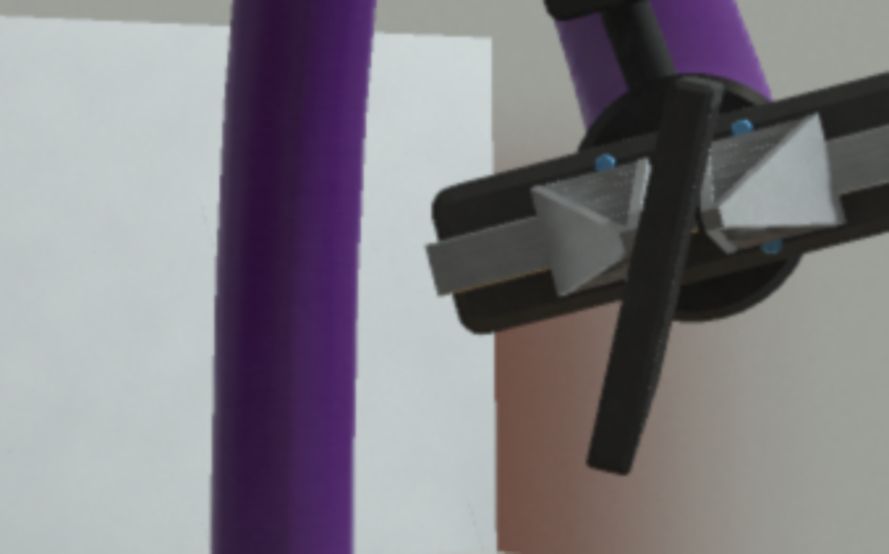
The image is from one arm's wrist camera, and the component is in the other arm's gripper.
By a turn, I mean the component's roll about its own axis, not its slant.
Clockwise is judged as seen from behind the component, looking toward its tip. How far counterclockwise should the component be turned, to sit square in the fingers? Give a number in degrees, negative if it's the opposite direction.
-27

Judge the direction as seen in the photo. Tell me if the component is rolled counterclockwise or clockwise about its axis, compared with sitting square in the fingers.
clockwise
